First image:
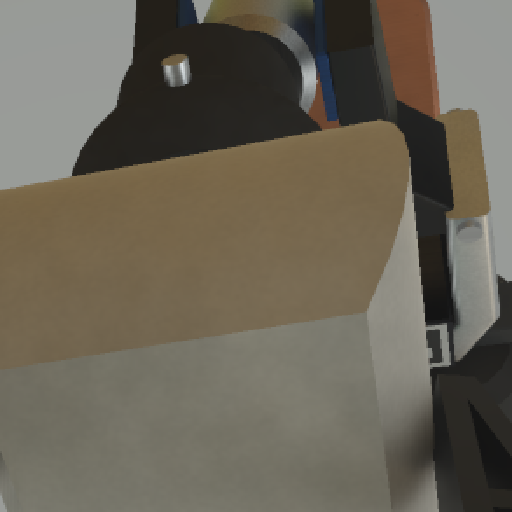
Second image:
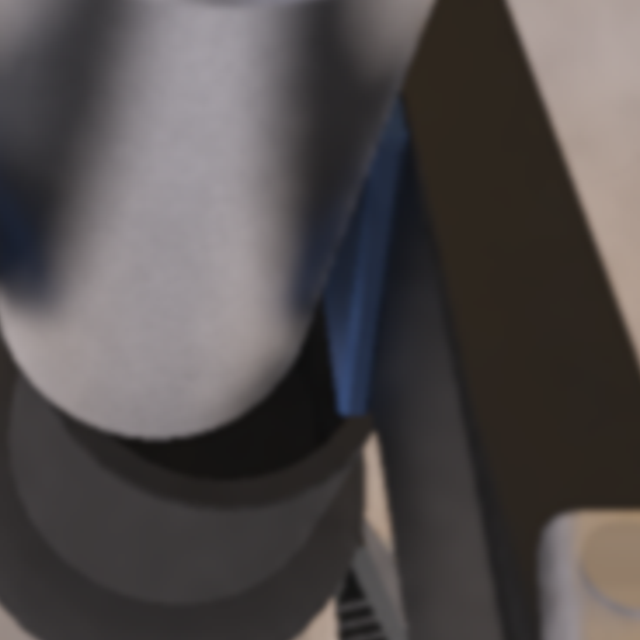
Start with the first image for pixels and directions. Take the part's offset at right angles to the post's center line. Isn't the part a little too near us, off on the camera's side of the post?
No

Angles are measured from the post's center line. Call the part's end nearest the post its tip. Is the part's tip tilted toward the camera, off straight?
Yes.

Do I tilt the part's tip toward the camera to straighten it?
No.

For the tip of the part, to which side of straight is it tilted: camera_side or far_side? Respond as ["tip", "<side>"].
["tip", "camera_side"]

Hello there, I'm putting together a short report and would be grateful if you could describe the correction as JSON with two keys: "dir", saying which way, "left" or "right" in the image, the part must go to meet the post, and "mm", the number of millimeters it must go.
{"dir": "right", "mm": 4.9}

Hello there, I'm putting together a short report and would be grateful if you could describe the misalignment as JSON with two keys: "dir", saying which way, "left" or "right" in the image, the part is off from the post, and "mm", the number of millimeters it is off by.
{"dir": "left", "mm": 4.9}

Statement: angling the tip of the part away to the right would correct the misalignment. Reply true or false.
true

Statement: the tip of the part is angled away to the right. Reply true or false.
false

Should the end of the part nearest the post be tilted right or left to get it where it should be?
right
